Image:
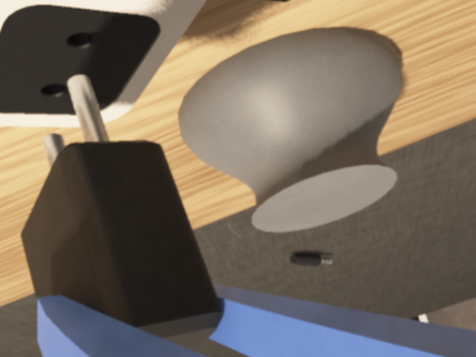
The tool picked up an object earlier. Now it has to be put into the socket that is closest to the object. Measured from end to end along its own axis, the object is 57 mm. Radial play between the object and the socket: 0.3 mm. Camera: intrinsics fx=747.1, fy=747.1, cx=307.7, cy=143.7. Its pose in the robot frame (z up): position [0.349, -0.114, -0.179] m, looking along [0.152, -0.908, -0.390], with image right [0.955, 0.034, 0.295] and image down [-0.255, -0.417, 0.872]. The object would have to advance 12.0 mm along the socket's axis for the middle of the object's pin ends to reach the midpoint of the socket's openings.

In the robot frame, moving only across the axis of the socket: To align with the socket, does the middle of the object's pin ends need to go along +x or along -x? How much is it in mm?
1.6 mm +x
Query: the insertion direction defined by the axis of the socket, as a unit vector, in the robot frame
[0.00, 0.00, -1.00]
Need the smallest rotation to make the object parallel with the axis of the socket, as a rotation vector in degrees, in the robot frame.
[5, -5, 0]
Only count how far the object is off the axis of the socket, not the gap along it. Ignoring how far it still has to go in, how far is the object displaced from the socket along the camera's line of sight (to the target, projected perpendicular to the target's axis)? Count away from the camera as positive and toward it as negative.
-2.6 mm
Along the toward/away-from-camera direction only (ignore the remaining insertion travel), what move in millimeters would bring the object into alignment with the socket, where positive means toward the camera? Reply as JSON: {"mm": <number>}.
{"mm": -2.6}
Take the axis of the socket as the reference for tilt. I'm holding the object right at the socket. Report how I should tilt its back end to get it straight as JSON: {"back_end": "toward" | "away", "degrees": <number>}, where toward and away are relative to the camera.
{"back_end": "away", "degrees": 6}
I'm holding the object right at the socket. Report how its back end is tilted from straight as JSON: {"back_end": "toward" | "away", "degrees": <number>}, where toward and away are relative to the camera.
{"back_end": "toward", "degrees": 6}
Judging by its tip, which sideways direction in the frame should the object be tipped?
Right
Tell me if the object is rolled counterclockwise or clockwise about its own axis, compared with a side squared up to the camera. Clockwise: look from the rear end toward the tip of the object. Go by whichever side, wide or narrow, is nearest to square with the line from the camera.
Clockwise
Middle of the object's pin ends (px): (64, 110)
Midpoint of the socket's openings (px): (66, 66)
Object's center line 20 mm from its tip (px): (89, 191)
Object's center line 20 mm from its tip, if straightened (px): (81, 198)
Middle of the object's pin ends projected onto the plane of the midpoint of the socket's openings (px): (55, 61)
